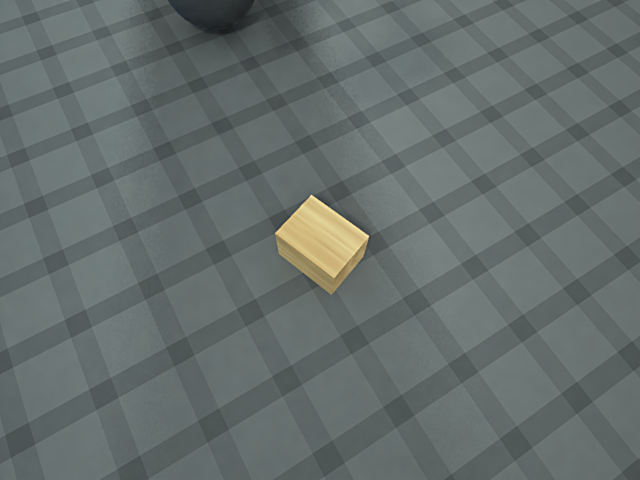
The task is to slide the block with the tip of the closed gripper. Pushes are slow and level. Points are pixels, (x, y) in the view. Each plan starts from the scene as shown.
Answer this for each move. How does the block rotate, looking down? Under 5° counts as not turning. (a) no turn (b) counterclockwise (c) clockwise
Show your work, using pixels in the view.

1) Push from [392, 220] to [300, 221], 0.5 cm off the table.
Center of mass: [321, 245]
Looking along the push, its line passes 1.6 cm right of the center of mass.
Pushing on the right turns it counterclockwise.
Answer: b

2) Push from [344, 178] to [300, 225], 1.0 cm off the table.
Center of mass: [321, 245]
Looking along the push, its line passes 1.4 cm right of the center of mass.
Pushing on the right turns it counterclockwise.
Answer: b

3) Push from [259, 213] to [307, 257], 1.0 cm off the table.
Center of mass: [321, 245]
Looking along the push, its line passes 0.8 cm right of the center of mass.
Pushing on the right turns it counterclockwise.
Answer: b
